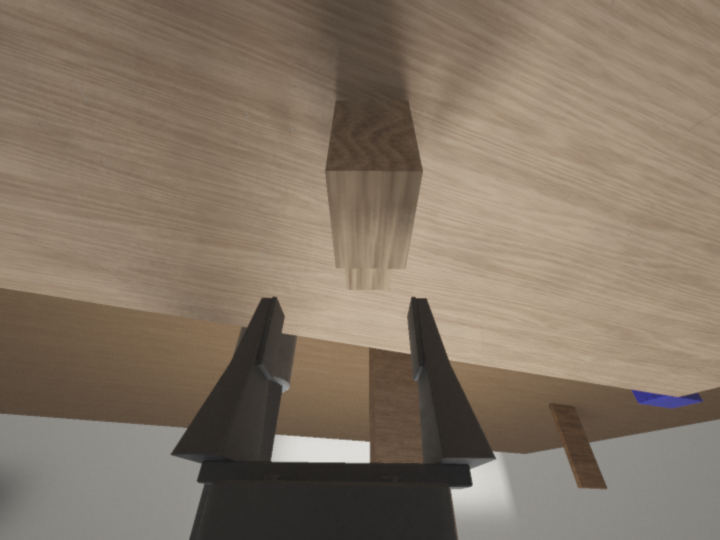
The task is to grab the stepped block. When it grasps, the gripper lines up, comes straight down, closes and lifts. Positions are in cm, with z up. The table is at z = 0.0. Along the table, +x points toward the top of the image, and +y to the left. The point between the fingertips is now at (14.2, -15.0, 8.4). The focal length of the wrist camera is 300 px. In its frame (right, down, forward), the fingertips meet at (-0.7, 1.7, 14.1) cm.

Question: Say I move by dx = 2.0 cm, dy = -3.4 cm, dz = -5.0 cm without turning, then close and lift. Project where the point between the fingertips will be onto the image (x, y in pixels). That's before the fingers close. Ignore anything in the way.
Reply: (412, 204)

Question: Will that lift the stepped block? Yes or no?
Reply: No
